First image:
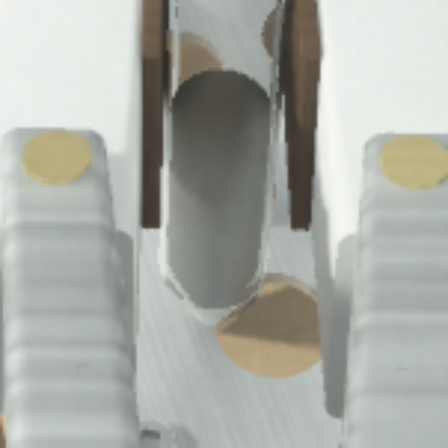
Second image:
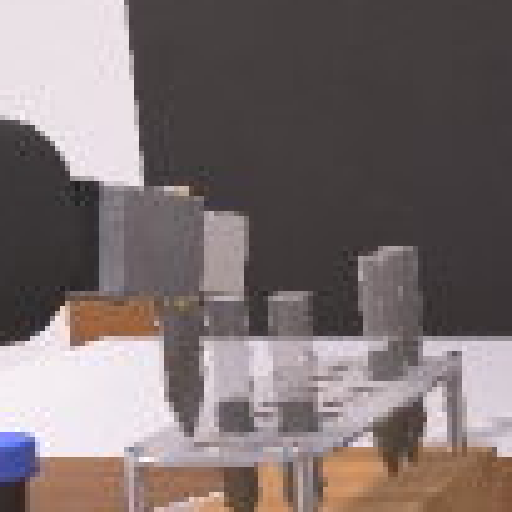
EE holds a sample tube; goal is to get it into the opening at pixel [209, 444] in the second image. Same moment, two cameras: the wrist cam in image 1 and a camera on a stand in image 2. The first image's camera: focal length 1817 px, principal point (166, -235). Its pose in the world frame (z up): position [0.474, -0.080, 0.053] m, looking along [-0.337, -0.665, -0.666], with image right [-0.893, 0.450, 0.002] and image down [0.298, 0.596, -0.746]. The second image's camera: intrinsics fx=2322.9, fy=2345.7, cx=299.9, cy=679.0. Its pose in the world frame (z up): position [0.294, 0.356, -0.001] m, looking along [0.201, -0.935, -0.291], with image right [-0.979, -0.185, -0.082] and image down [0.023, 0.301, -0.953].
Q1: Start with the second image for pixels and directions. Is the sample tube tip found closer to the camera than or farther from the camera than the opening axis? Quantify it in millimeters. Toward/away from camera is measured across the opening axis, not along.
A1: farther, 4.1 mm
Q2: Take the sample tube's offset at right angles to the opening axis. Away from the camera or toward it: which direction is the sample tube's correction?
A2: Toward the camera.
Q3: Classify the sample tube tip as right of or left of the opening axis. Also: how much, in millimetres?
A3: left, 4.6 mm
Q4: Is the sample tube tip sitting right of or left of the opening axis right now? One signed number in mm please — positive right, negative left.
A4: -4.6
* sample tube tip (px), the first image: (210, 313)
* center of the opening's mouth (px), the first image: (273, 324)
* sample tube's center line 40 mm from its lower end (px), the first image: (225, 46)
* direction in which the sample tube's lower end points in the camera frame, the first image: [-0.01, 0.75, 0.67]
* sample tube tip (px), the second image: (189, 436)
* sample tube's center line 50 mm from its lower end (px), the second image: (170, 217)
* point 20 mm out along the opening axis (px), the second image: (201, 358)
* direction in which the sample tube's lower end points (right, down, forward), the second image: [0.07, 0.95, 0.30]
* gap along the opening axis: 1.6 mm
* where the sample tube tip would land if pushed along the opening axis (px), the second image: (189, 443)
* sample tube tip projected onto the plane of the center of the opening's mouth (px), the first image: (209, 323)
